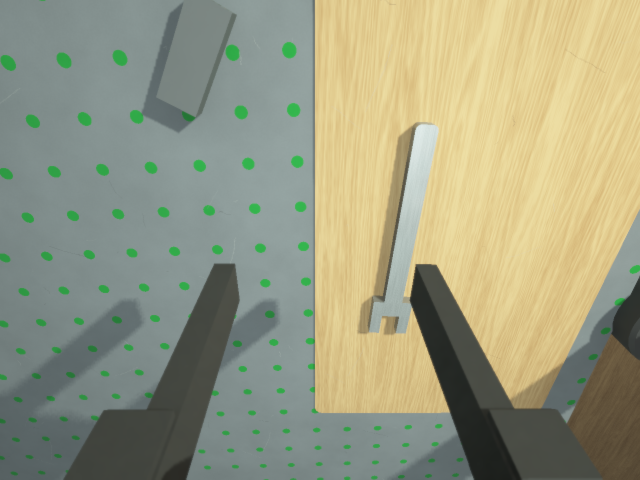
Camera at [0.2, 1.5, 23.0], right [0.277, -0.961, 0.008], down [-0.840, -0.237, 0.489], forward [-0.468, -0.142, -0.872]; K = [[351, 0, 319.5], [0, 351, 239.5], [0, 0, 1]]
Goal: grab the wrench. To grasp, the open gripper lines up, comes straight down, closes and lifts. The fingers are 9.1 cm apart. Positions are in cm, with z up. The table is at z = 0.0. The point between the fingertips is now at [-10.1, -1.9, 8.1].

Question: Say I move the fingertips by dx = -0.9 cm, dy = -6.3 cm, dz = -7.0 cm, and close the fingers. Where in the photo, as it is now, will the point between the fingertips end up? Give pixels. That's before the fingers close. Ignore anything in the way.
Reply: [402, 253]

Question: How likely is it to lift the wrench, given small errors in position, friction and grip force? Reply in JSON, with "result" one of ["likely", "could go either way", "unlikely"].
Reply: {"result": "unlikely"}

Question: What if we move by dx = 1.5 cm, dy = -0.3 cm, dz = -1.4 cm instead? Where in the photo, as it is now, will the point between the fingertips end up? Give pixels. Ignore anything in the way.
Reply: [338, 245]

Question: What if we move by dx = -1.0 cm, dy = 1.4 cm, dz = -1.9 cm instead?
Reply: [297, 270]
